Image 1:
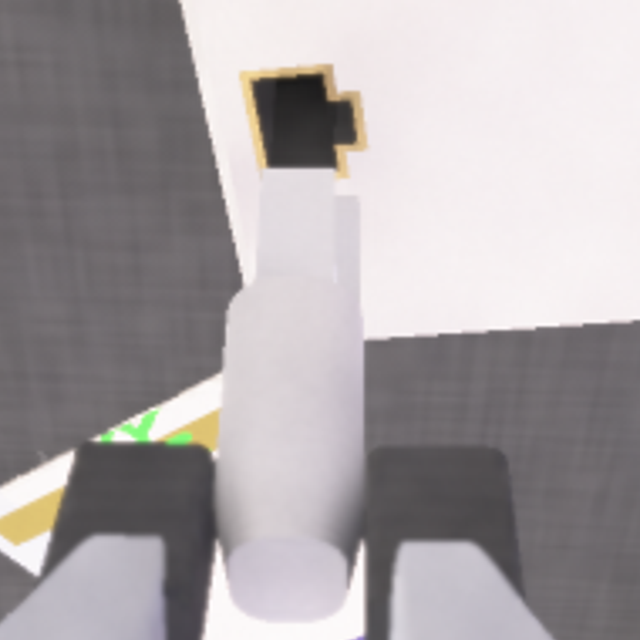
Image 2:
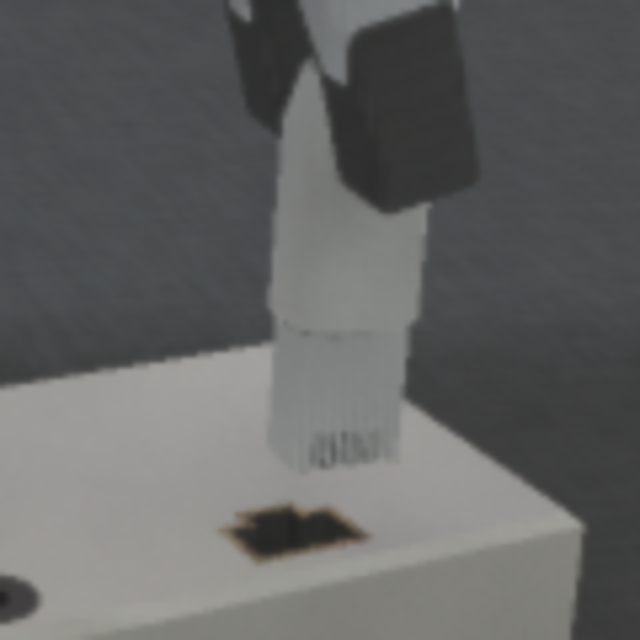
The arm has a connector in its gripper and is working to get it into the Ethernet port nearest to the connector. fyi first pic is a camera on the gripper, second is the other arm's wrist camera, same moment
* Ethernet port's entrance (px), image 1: (295, 126)
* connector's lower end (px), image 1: (299, 213)
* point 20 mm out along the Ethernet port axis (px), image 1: (286, 271)
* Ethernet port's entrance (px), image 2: (294, 534)
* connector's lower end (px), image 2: (331, 454)
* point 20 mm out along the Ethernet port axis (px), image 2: (306, 353)
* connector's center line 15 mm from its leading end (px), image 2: (343, 316)
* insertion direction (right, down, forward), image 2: [-0.07, 0.91, 0.42]
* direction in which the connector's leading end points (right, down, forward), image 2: [-0.08, 0.91, 0.40]
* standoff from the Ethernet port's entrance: 8.1 mm
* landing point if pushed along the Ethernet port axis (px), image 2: (326, 526)
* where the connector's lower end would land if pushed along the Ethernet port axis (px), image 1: (302, 157)
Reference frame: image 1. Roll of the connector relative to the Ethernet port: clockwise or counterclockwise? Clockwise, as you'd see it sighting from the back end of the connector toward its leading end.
clockwise
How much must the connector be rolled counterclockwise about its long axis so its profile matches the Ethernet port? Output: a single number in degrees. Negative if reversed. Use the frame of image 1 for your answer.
7
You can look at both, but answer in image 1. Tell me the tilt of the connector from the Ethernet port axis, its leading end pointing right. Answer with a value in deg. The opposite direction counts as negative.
-1
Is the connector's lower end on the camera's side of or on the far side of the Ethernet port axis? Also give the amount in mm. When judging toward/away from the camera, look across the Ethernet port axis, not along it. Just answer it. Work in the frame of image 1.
3.8 mm to the far side
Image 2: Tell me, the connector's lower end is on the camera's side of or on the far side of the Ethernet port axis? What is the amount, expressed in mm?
2.2 mm to the far side
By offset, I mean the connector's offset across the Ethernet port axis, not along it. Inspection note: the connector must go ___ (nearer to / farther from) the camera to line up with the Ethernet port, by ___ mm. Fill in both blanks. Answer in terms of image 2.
Nearer to, 2.2 mm
